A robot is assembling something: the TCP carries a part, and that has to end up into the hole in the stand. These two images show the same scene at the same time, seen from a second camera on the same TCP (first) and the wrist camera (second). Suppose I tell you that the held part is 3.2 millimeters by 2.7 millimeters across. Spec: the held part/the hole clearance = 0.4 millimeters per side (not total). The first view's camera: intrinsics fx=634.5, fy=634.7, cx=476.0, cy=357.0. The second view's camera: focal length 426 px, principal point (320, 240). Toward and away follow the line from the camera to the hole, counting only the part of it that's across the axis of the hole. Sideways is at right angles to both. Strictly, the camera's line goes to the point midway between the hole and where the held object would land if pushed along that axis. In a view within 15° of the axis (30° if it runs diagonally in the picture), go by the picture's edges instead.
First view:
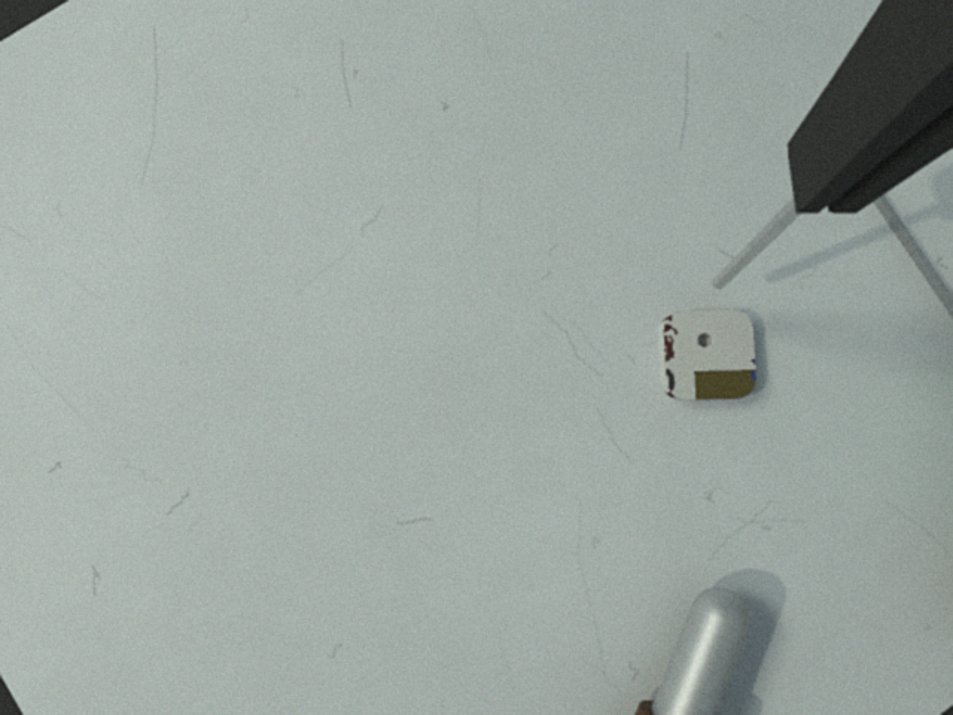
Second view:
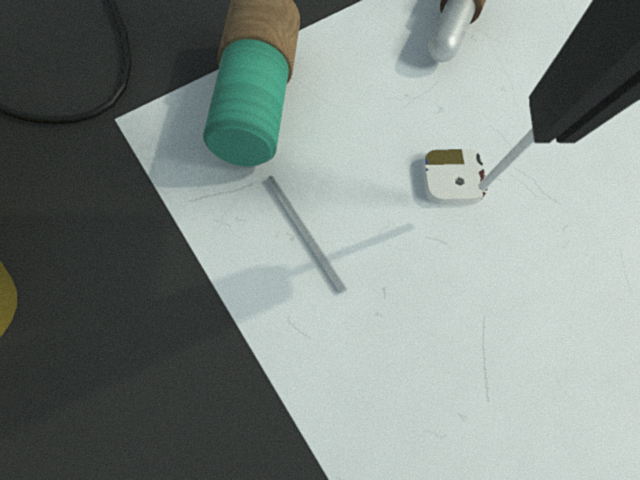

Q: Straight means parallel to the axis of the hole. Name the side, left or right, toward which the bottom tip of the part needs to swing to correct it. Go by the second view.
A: right

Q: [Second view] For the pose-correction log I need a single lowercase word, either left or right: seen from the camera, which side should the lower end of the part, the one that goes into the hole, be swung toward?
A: right

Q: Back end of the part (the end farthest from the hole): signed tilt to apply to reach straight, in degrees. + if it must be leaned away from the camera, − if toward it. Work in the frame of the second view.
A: 7.4°

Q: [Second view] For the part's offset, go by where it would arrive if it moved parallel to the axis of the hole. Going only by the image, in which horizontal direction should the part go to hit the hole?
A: Leftward

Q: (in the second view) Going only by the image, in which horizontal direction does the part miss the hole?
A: Rightward

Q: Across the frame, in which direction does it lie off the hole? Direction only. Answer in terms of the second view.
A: right

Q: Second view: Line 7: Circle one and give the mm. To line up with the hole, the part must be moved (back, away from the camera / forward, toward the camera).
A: Back, away from the camera, 8.4 mm

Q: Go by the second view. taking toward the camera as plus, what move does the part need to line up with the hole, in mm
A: -8.4 mm
